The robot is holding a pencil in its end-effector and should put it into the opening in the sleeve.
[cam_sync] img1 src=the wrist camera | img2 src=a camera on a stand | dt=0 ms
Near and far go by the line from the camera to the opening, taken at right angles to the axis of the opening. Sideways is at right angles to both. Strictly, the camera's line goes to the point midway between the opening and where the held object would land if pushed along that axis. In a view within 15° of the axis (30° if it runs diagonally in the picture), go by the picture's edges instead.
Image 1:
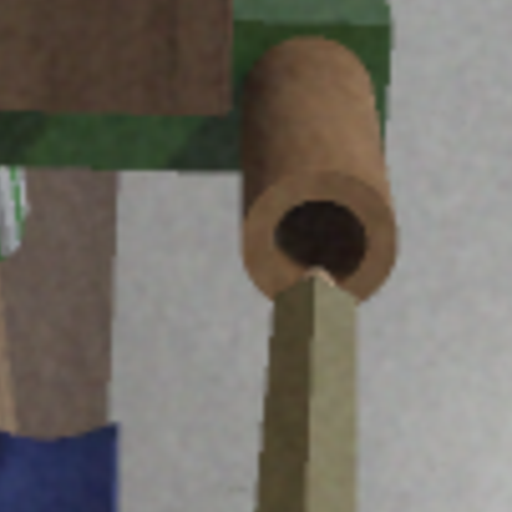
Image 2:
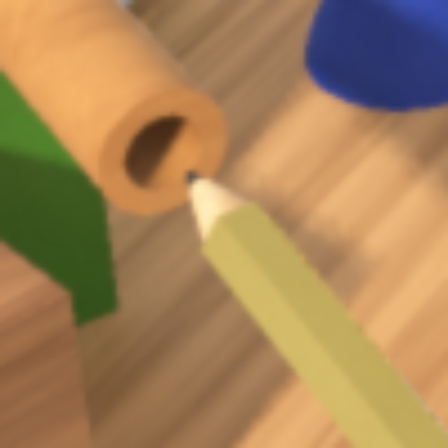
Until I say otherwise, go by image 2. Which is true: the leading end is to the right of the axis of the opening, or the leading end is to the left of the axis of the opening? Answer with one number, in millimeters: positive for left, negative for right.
-0.7
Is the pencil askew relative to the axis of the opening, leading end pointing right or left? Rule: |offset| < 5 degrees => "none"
none
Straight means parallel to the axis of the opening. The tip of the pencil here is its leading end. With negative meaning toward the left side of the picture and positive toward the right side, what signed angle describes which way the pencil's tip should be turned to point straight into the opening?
-1.9°
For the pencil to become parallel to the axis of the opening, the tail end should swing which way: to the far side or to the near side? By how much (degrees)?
Near side, 2.0 degrees
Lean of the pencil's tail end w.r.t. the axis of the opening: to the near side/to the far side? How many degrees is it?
Far side, 2.0 degrees
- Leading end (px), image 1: [316, 269]
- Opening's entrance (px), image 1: [319, 244]
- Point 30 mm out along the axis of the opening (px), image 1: [327, 347]
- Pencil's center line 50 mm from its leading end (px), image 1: [308, 459]
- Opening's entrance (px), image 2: [163, 152]
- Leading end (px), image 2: [188, 173]
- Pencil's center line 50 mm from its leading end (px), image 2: [369, 399]
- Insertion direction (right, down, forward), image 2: [-0.47, -0.53, 0.71]
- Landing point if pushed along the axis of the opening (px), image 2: [170, 153]
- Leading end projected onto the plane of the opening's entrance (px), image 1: [314, 252]
